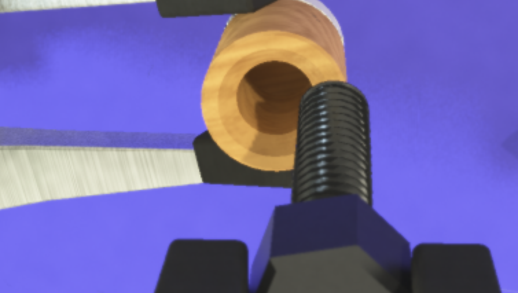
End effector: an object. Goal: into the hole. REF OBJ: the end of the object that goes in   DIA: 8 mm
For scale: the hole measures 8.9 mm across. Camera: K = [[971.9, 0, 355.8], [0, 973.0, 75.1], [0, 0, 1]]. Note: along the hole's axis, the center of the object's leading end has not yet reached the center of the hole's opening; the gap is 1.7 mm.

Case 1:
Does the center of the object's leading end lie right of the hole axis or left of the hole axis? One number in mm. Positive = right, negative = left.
7
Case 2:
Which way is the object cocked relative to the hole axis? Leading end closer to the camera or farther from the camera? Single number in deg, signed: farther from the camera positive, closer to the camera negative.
-14.3
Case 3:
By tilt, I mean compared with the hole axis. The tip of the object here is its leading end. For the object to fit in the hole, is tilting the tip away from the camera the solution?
Yes
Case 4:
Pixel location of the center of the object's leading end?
(334, 109)
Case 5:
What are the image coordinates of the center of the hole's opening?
(274, 103)
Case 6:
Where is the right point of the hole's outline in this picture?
(314, 105)
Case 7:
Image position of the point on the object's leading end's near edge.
(336, 79)
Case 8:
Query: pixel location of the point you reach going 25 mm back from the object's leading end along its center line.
(329, 264)
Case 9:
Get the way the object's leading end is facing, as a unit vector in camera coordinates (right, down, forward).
[0.00, -0.51, 0.86]
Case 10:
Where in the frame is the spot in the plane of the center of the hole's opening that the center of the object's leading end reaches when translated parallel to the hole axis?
(334, 104)
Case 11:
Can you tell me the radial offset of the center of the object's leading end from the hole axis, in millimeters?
7 mm
